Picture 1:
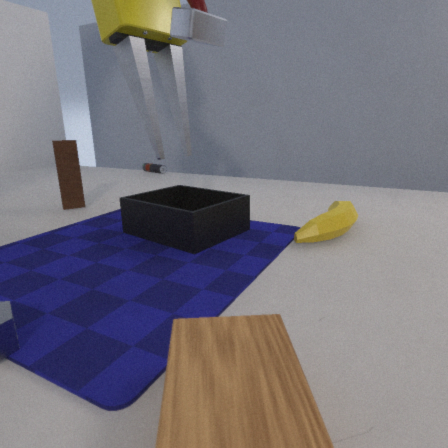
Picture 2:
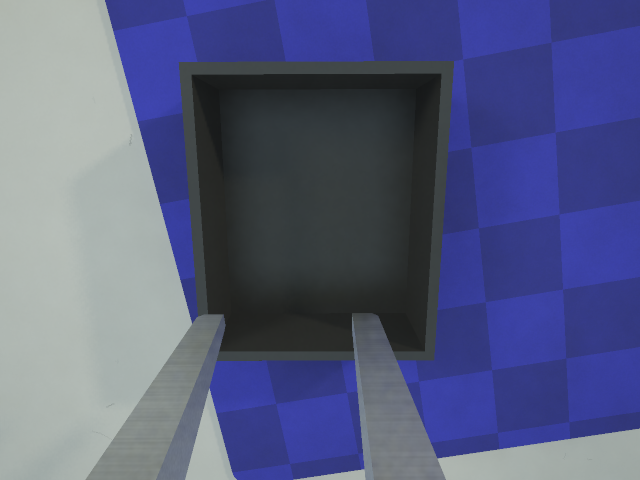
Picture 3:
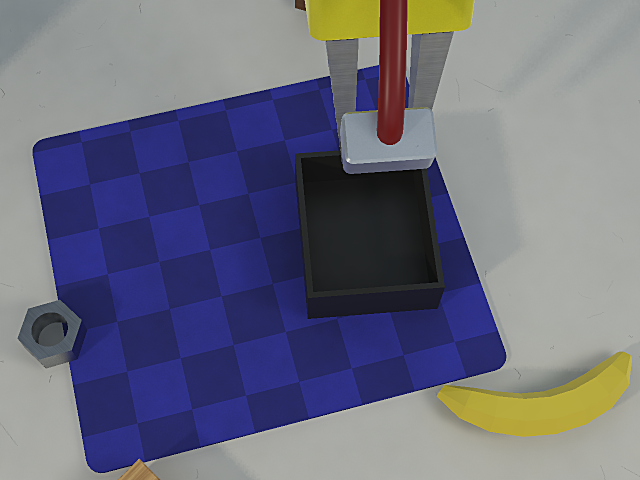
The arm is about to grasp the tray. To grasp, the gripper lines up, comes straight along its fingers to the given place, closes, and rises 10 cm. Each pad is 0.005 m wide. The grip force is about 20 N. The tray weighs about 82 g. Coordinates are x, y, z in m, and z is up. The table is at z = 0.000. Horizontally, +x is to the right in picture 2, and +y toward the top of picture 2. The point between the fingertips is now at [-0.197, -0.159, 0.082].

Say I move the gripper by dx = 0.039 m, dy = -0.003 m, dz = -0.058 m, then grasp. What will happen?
It's held firmly, and lifts cleanly.

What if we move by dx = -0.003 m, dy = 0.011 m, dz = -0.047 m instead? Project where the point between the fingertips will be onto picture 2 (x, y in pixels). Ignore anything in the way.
[290, 243]

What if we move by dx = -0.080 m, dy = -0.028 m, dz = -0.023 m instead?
[67, 365]

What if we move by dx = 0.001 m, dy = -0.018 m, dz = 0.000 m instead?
[291, 376]

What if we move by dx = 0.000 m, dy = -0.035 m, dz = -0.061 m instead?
[300, 335]

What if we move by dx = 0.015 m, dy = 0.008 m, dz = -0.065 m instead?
[333, 239]

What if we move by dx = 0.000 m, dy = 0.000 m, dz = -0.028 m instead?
[294, 286]

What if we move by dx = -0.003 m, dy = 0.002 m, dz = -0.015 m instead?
[283, 294]

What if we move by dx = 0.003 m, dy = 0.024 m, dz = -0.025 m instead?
[303, 219]
